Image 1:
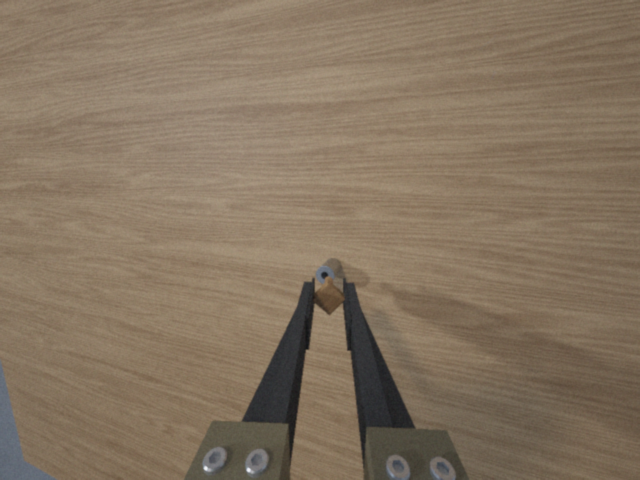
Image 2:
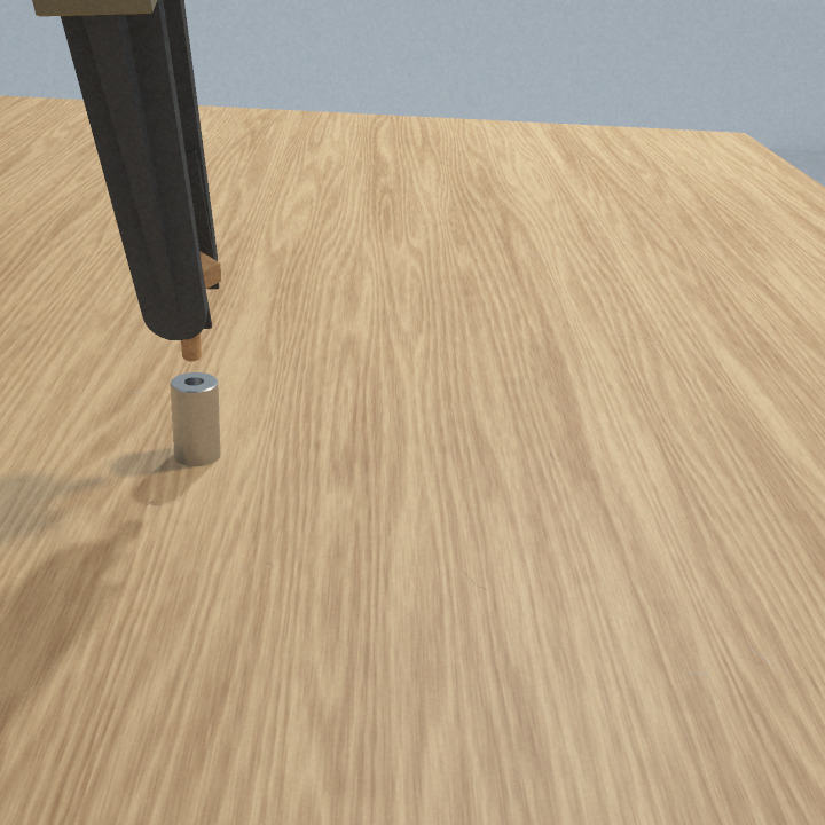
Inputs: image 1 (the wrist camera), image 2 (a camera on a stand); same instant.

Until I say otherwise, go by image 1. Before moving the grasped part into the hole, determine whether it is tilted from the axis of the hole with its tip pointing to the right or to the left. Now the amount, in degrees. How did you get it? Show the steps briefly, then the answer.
Tip at (328, 280)
30 mm back along its center line: (328, 298)
If it were straight, that would be at (313, 298)
The difference has a component of 14.6 px to the right
At about 1.84 px/mm, that's 14.6 / 1.84 = 7.9 mm
Its rear end leans asin(7.9 / 30) = 15° that way, so its tip points to the left
Answer: left, 15 degrees
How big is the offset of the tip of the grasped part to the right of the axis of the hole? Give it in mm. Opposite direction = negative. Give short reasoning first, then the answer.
Tip at (328, 280), hole at (324, 275)
Gap along the axis ≈ 10.4 mm
Pushed straight in, it lands at (332, 275)
Its miss has a component of 8.3 px to the right
Scale that way ≈ 1.42 px/mm
Offset = 8.3 / 1.42 = 5.8 mm
Answer: 5.8
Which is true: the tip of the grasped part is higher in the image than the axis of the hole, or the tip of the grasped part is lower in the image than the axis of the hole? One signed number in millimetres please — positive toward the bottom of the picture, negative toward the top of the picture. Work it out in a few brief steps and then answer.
Tip at (328, 280), hole at (324, 275)
Gap along the axis ≈ 10.4 mm
Pushed straight in, it lands at (332, 275)
Its miss has a component of 0.9 px toward the top of the picture
Scale that way ≈ 1.4 px/mm
Offset = 0.9 / 1.4 = 0.6 mm
Answer: -0.6
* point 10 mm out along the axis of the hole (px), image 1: (320, 280)
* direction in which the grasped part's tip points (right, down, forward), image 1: [0.04, -0.16, 0.99]
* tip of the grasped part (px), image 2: (192, 356)
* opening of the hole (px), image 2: (194, 381)
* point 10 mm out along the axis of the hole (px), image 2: (192, 349)
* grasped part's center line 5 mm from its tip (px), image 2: (190, 341)
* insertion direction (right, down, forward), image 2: [-0.05, 0.89, 0.45]
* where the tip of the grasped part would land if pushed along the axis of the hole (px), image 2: (193, 390)
